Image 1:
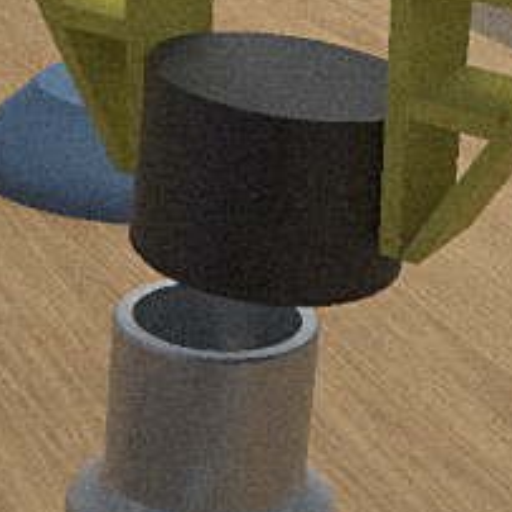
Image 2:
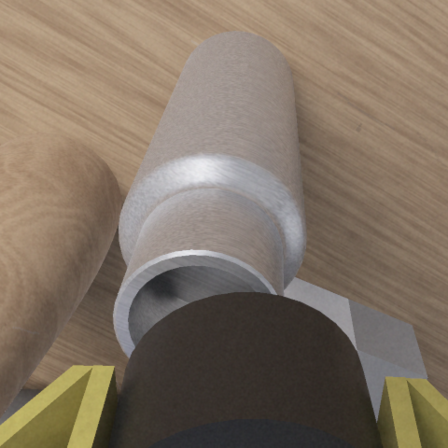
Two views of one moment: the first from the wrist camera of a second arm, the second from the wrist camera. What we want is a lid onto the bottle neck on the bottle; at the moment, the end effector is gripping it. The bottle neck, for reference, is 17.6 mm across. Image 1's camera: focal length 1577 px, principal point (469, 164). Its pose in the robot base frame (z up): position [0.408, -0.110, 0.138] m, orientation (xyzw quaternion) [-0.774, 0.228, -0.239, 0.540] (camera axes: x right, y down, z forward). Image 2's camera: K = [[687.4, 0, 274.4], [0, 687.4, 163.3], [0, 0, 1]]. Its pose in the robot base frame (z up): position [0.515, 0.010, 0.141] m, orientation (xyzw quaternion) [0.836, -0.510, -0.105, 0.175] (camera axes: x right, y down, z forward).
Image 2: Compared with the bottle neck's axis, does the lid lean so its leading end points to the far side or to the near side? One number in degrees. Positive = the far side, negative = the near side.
0.4

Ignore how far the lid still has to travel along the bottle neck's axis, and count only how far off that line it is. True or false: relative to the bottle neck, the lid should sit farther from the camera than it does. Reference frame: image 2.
False
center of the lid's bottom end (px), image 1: (266, 249)
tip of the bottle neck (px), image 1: (218, 315)
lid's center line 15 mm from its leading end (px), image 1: (291, 74)
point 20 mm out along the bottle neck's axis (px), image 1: (236, 89)
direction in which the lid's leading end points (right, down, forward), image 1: [-0.17, 0.93, 0.32]
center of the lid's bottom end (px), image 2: (244, 391)
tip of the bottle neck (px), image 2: (198, 326)
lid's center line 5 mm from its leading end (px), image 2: (245, 431)
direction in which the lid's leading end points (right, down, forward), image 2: [-0.05, -0.40, 0.92]
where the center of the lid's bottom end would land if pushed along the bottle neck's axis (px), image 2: (247, 337)
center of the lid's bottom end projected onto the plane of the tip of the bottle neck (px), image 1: (258, 336)

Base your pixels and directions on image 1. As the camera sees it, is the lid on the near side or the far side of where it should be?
the near side

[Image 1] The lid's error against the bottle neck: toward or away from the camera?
Toward
